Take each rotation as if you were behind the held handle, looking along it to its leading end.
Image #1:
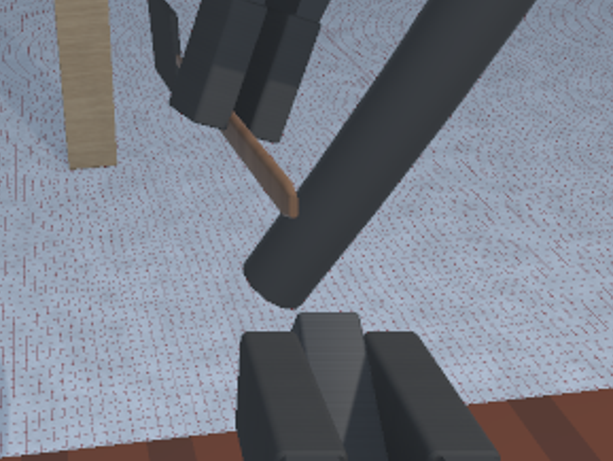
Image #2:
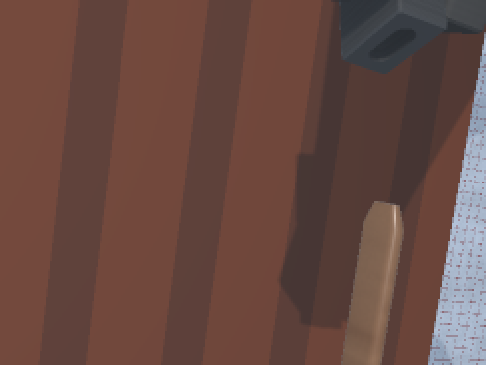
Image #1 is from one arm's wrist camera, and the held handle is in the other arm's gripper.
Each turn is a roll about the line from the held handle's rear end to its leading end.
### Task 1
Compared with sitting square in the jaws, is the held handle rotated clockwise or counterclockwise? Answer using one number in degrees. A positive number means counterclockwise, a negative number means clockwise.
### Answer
-26
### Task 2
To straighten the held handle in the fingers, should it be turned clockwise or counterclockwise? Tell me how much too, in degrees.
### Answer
counterclockwise, 26°
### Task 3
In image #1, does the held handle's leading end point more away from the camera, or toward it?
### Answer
toward
